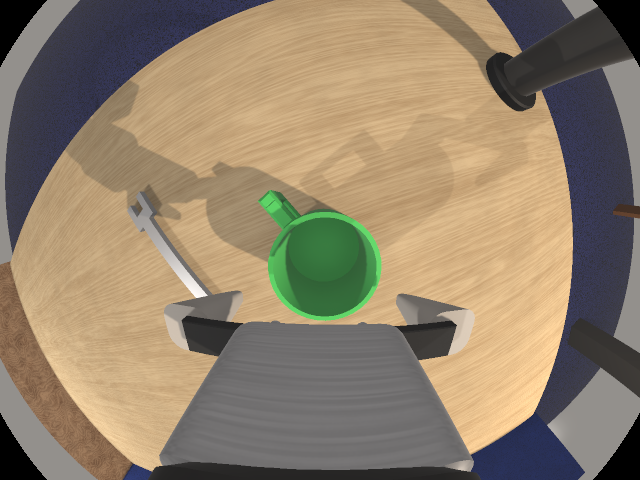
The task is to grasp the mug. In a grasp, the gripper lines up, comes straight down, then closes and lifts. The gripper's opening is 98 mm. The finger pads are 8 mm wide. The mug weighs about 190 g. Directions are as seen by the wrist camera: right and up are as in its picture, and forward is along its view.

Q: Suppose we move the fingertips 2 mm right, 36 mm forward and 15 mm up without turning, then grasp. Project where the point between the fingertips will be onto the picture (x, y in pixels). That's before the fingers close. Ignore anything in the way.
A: (321, 269)

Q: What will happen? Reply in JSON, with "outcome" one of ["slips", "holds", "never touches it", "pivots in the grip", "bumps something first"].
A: {"outcome": "holds"}

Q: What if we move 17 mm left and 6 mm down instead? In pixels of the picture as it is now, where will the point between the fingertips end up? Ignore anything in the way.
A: (291, 309)

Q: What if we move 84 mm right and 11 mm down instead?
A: (441, 309)

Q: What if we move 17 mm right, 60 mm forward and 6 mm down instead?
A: (338, 289)

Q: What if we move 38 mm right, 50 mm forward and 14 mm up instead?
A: (365, 267)

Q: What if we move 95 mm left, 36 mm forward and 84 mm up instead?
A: (207, 184)

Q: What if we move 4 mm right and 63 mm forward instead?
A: (323, 281)

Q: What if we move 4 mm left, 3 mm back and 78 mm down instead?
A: (314, 401)

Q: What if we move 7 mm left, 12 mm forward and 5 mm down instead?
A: (309, 303)
